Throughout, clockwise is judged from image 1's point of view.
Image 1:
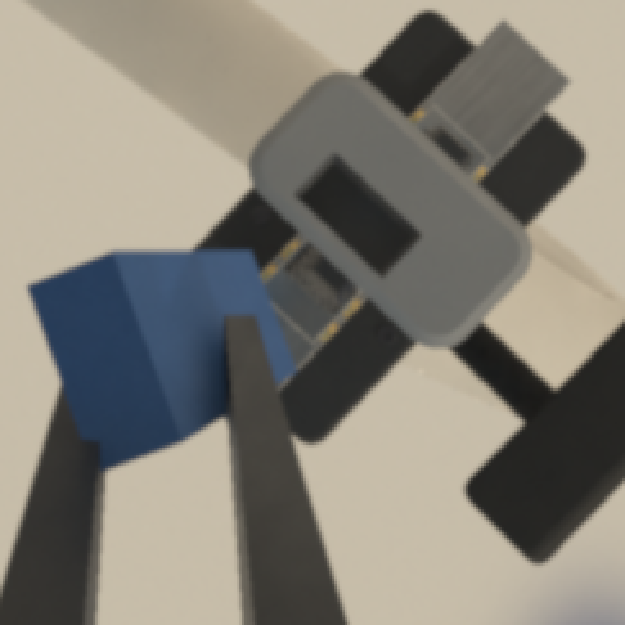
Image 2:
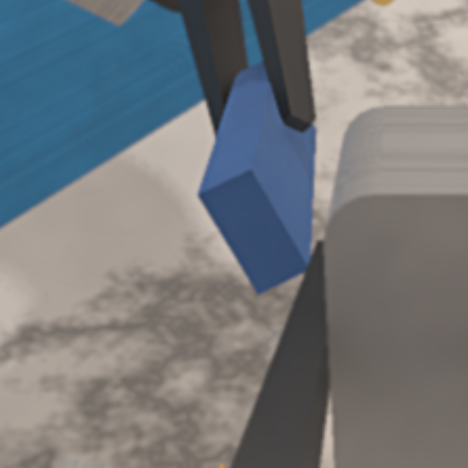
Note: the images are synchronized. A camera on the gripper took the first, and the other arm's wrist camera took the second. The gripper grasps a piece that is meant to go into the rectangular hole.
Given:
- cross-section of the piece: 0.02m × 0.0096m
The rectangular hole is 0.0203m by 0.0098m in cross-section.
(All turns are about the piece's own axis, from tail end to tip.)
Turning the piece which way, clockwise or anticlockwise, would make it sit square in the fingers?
Clockwise

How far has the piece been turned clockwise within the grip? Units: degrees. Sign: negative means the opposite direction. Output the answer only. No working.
-21
